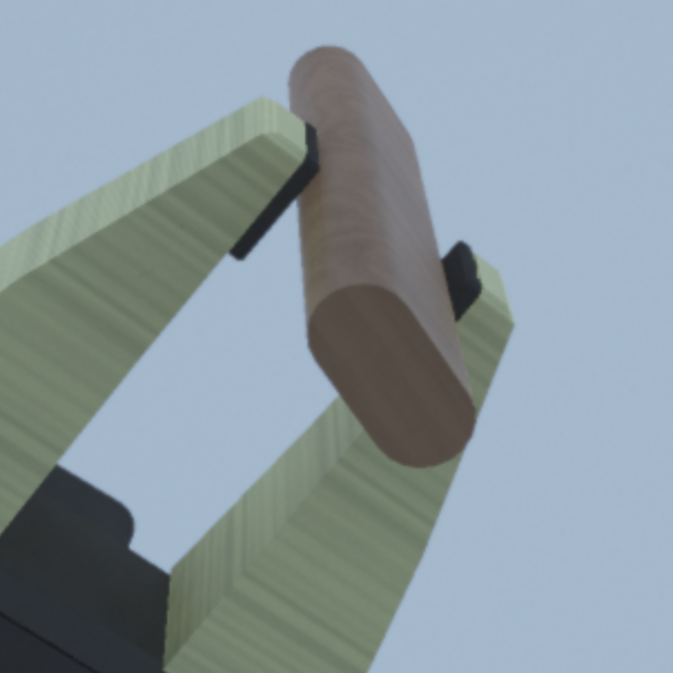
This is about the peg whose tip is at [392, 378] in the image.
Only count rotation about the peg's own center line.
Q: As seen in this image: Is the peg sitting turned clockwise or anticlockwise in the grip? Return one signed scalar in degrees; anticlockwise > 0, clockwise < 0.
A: -18
